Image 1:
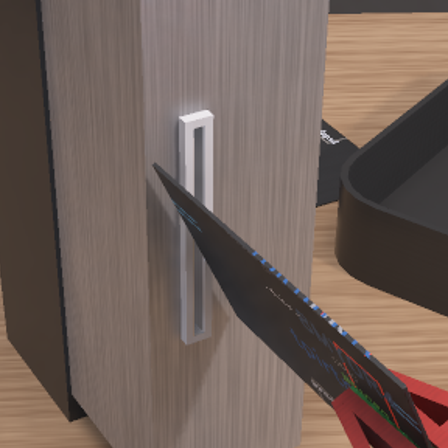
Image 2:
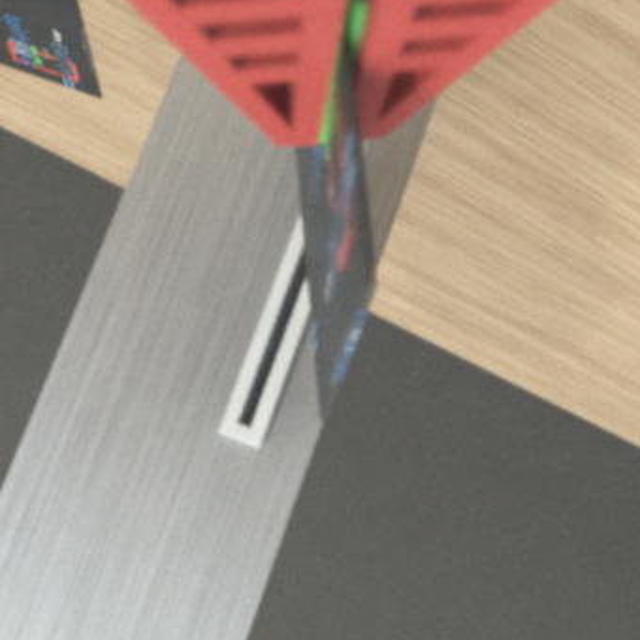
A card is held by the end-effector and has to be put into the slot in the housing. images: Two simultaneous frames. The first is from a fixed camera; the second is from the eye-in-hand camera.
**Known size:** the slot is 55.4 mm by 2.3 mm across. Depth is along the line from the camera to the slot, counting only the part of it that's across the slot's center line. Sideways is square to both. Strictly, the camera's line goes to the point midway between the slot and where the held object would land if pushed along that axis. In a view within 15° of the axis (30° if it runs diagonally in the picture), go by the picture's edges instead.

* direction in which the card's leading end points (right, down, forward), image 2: [0.08, 0.24, 0.97]
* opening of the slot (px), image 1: [199, 236]
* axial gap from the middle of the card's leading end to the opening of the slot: 0.000 m
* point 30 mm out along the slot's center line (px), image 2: [313, 213]
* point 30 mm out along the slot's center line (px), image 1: [269, 305]
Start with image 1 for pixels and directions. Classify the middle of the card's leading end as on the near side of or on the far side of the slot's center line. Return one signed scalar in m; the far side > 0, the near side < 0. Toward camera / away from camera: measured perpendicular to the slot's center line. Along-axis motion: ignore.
0.001
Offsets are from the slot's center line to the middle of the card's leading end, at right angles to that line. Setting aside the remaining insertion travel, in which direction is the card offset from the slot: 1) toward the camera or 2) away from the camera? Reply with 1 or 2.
2
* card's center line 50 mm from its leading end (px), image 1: [326, 363]
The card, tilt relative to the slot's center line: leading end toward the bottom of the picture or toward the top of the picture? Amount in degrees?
down, 1 degree
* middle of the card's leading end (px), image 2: [307, 260]
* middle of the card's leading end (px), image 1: [198, 244]
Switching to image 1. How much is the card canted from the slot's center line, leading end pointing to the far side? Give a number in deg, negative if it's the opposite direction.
-1
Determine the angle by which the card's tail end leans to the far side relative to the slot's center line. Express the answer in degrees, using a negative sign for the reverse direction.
1
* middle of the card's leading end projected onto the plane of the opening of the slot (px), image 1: [197, 243]
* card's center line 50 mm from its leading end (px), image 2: [322, 148]
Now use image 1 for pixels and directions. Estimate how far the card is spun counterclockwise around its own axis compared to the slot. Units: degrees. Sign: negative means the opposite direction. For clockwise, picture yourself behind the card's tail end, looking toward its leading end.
24
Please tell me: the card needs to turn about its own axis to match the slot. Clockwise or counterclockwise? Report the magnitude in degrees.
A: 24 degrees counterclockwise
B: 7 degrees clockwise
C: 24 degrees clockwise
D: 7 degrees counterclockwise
C
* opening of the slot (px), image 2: [301, 269]
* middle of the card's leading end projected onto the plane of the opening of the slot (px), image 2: [307, 261]
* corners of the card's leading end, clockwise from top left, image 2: [292, 118], [297, 117], [324, 413], [319, 413]
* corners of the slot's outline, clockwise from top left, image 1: [194, 130], [204, 127], [203, 331], [195, 334]
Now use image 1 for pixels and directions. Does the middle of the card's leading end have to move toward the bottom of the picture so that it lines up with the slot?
no
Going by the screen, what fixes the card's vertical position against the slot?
Bring it higher
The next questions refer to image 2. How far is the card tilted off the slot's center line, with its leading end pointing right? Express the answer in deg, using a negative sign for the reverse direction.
1
